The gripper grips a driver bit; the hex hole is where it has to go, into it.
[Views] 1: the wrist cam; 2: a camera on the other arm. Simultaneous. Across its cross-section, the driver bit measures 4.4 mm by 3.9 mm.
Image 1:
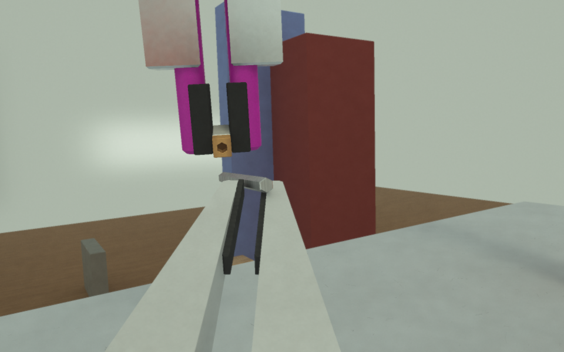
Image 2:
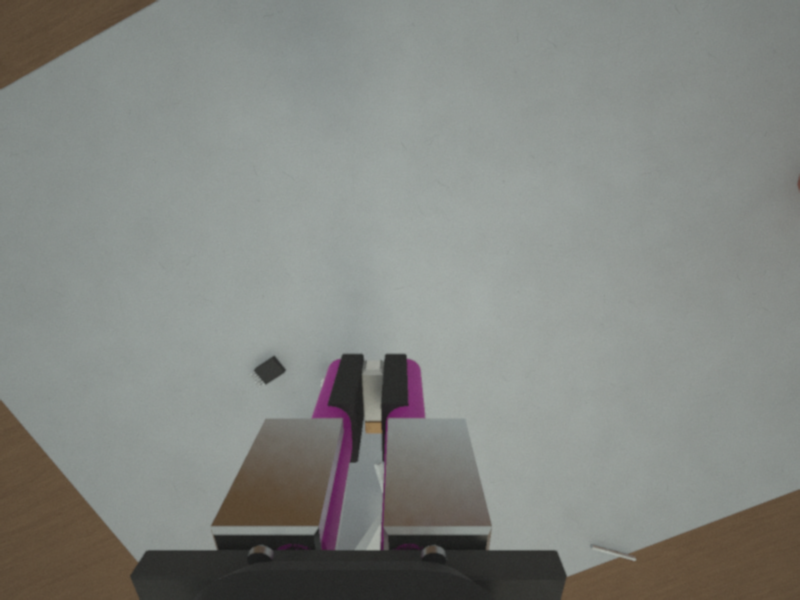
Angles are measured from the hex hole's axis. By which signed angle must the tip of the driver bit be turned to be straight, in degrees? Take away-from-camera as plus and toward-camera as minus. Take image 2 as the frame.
-16°
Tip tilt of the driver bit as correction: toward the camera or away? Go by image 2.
As correction, the tip should be tilted 16° toward the camera.
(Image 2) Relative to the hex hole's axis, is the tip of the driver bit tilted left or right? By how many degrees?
Left, 13°
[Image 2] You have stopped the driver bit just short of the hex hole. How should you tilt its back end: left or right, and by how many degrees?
Left, 13°
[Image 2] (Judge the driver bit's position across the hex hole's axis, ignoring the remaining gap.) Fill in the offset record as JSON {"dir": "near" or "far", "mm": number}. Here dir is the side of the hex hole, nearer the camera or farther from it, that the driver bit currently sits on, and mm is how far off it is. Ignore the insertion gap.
{"dir": "far", "mm": 5}
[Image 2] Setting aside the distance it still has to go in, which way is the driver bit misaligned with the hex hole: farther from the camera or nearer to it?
Farther
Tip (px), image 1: [223, 177]
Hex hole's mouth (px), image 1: [222, 147]
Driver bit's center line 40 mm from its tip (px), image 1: [255, 183]
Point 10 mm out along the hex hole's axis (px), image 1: [222, 153]
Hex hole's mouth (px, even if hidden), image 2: [375, 426]
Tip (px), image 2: [377, 461]
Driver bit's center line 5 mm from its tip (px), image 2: [380, 470]
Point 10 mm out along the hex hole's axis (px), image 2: [376, 443]
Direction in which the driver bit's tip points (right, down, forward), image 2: [-0.24, -0.95, -0.20]
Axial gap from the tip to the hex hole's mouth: 28 mm
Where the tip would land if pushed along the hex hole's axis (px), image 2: [376, 417]
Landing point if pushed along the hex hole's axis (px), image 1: [222, 158]
